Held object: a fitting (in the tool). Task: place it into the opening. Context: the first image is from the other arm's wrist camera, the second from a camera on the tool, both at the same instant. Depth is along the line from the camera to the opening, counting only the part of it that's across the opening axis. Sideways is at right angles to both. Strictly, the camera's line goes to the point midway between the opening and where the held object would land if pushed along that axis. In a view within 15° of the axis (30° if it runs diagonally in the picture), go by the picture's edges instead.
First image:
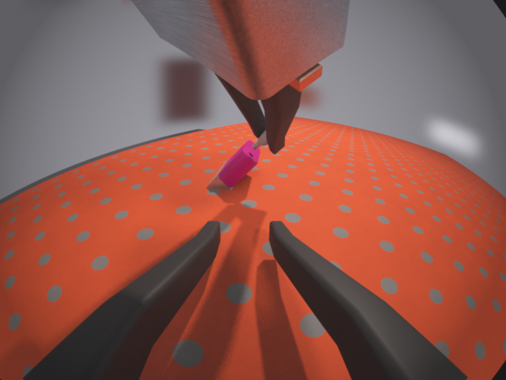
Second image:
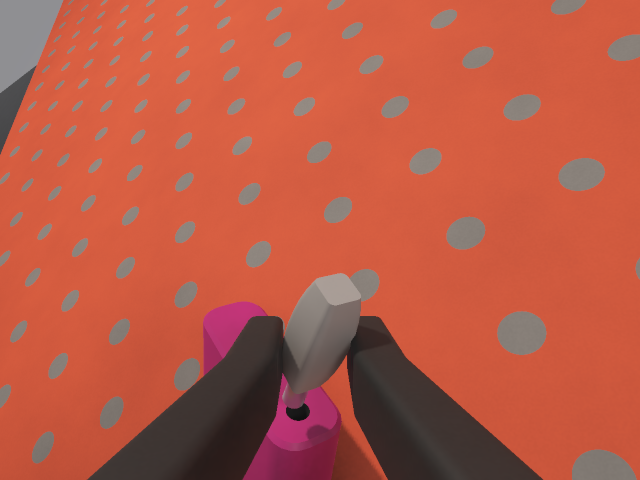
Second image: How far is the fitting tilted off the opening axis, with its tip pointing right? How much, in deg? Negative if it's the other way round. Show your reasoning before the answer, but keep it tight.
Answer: Tip at (293, 399)
30 mm back along its center line: (325, 318)
If it were straight, that would be at (304, 298)
The difference has a component of 23.5 px right
At about 4.83 px/mm, that's 23.5 / 4.83 = 4.9 mm
Its back end leans asin(4.9 / 30) = 9° that way, so its tip points left
Final answer: -9
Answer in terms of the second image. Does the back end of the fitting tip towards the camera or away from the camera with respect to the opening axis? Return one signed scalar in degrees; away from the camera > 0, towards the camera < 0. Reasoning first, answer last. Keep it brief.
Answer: Tip at (293, 399)
30 mm back along its center line: (325, 318)
If it were straight, that would be at (304, 298)
The difference has a component of 14.3 px towards the camera
At about 2.98 px/mm, that's 14.3 / 2.98 = 4.8 mm
Its back end leans asin(4.8 / 30) = 9° that way, so its tip points away from the camera
Final answer: -9
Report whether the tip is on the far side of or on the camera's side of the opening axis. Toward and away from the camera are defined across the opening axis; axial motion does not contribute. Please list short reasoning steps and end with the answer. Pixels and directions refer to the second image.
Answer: The second image: tip at (293, 399), opening at (297, 410)
The first image: tip at (254, 147), opening at (251, 154)
Let g be the gap along the axis, d the offset away from the second image's camera, and s the offset to the right in the second image
s ≈ -1.5 mm
In the second image it looks 2.6 mm out along the axis: 0.66 g + 0.75 d + 0.01 s = 2.6
In the first image it looks 6.7 mm out along the axis: 0.96 g + 0.24 d - 0.12 s = 6.7
Solving: g = 7.6 mm, d = -3.2 mm
Final answer: Camera's side
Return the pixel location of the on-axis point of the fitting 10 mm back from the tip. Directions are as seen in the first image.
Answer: (261, 141)
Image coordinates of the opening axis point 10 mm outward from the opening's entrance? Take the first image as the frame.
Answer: (258, 147)
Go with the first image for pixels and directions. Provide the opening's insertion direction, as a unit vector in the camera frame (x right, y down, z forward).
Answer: [-0.69, 0.61, 0.40]
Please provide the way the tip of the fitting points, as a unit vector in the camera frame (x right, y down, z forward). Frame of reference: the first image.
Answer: [-0.67, 0.47, 0.58]
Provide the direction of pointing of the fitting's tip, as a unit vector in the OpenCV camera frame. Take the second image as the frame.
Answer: [-0.25, 0.75, 0.61]
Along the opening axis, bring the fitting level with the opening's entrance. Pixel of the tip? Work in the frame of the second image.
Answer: (290, 420)
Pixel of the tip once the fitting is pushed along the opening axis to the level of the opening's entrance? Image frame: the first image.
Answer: (248, 153)
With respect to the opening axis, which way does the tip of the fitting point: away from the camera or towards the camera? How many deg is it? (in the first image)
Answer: 13 deg away
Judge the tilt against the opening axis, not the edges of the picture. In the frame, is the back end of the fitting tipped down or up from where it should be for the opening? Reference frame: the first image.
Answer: down
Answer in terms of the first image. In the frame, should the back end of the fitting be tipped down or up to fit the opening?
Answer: up
